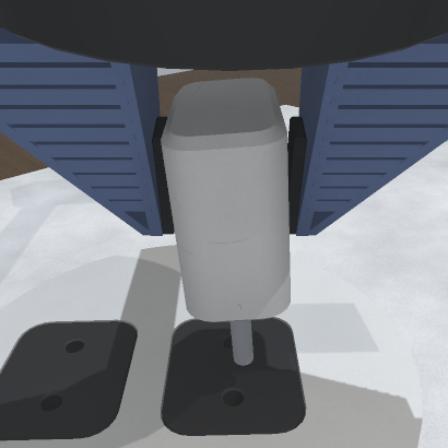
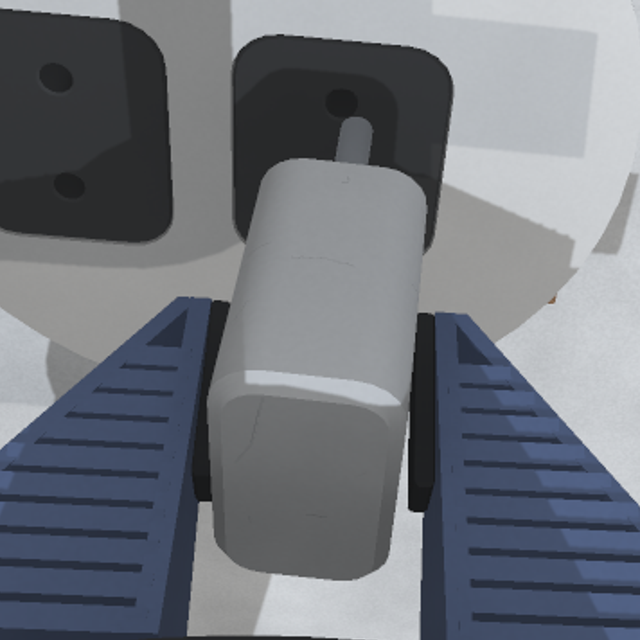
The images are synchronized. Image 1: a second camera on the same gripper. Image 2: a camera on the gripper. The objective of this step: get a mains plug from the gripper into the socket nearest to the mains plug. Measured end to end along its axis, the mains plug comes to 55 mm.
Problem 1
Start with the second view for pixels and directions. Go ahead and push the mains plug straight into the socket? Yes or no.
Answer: No. Tilt the mains plug's tail end 2° to the right and 4° toward the viewer, pivoting on its tip. Shift the mains plug 0.0026 m to the left and 0.0027 m away from the viewer. Then guide it straight in.
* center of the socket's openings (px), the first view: [232, 367]
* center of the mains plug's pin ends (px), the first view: [242, 330]
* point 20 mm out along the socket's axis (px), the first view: [230, 298]
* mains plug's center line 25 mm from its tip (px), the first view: [235, 242]
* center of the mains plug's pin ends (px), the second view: [353, 181]
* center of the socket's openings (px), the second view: [338, 159]
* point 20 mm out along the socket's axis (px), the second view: [328, 241]
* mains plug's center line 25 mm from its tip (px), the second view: [333, 303]
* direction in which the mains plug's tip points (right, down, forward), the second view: [0.07, -0.71, 0.70]
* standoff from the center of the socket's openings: 0.0090 m
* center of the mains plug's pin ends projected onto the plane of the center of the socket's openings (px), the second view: [356, 146]
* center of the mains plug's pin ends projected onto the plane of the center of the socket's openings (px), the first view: [243, 359]
